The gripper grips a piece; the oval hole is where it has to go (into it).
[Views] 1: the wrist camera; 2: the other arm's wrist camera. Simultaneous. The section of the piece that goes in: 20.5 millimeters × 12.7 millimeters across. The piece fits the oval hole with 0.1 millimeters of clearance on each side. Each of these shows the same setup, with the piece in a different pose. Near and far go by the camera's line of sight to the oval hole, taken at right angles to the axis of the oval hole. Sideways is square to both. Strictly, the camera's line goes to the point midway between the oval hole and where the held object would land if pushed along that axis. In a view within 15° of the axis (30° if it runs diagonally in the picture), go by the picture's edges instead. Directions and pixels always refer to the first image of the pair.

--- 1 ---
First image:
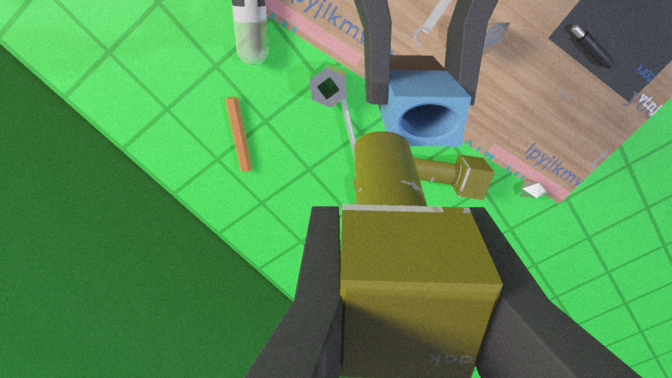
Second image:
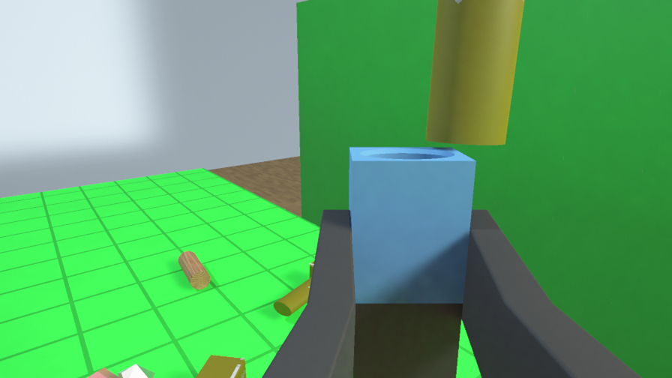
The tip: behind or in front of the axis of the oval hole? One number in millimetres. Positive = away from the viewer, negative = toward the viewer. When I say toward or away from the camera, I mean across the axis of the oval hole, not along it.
1

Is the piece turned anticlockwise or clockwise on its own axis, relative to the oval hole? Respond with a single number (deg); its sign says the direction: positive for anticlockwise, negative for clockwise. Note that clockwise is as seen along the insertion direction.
0.1

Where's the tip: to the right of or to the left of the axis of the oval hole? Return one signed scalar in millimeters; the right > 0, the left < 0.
-19

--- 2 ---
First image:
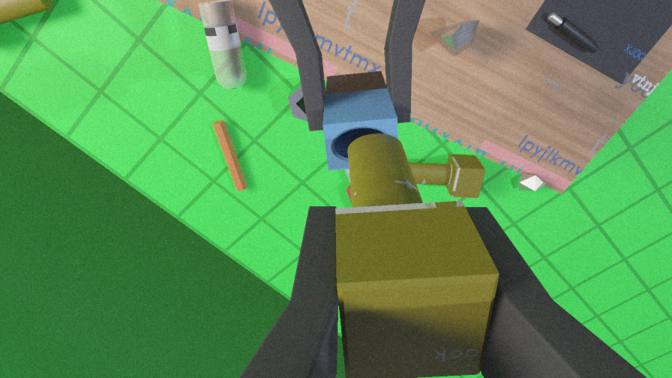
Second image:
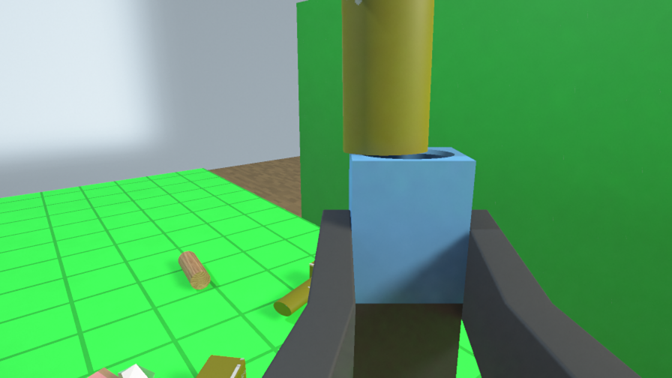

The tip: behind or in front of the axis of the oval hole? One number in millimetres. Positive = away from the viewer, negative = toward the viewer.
2

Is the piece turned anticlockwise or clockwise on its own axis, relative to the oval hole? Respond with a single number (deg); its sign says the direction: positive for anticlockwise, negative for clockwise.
-1.7

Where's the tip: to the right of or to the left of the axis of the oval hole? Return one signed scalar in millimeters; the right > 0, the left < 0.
5

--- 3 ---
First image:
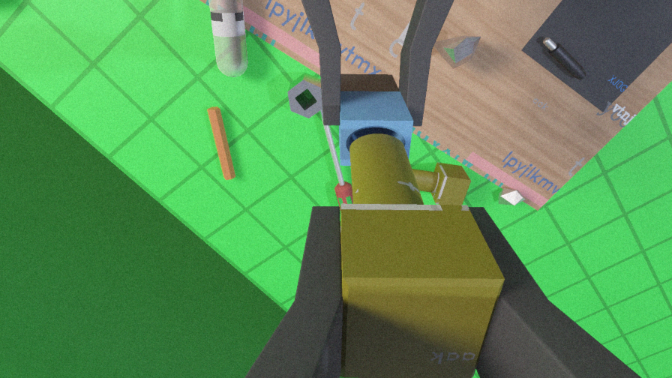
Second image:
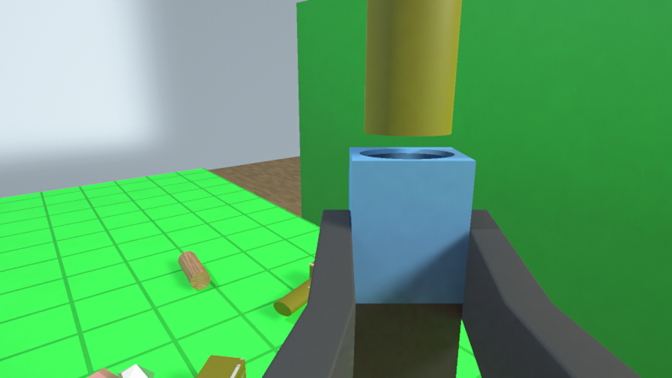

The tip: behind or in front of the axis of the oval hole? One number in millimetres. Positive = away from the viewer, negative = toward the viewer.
0

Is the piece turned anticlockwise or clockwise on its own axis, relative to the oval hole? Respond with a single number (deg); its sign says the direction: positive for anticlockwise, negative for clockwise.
0.0

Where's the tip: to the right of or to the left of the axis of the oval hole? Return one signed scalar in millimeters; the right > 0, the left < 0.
0

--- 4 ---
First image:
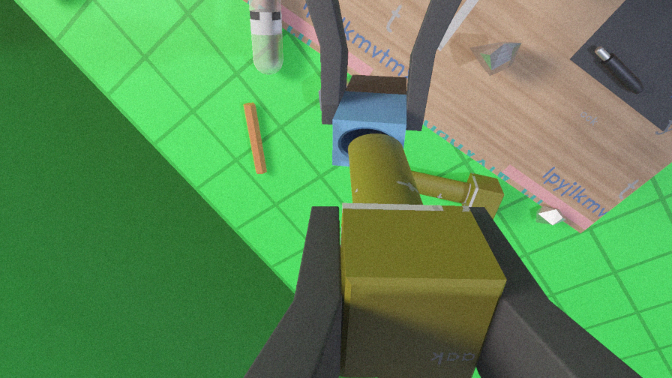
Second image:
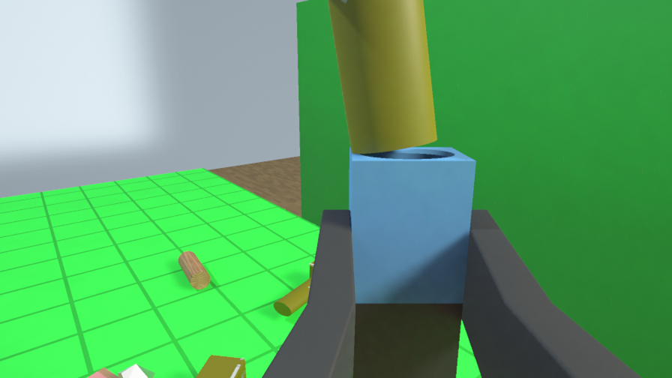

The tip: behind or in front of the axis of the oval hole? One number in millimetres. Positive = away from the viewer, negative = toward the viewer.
0

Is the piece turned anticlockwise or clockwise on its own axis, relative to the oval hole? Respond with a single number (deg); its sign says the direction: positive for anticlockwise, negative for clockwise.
-1.3

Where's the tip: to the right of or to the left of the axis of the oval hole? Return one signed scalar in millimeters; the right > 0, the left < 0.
3
